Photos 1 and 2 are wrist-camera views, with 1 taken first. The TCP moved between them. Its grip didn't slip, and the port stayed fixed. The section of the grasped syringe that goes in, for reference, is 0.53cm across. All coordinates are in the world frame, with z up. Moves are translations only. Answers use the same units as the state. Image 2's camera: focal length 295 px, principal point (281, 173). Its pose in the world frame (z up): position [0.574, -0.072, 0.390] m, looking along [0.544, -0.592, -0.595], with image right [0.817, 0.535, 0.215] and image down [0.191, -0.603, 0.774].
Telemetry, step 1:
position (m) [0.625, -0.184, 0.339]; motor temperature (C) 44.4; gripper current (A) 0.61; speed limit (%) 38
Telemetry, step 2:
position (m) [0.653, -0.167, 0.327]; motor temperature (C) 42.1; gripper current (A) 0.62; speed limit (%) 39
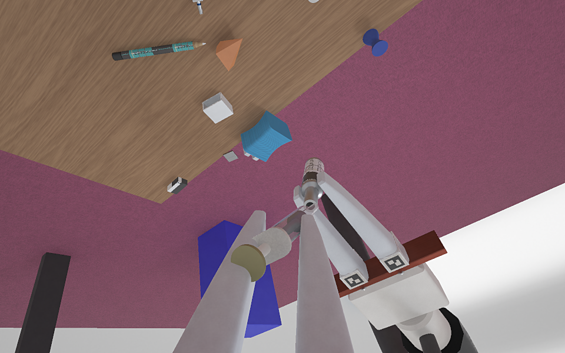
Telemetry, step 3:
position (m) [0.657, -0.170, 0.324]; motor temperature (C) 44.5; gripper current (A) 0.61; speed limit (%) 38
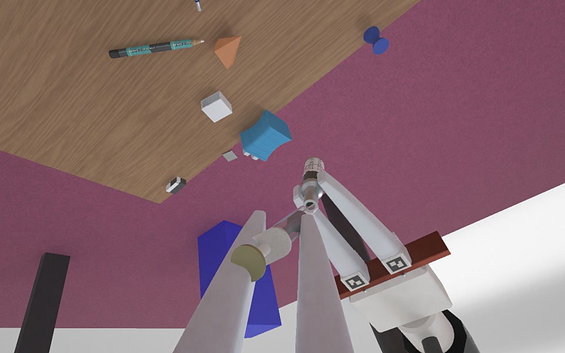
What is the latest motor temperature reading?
44.5 C
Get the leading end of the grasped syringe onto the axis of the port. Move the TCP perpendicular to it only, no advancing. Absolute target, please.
[0.656, -0.174, 0.324]
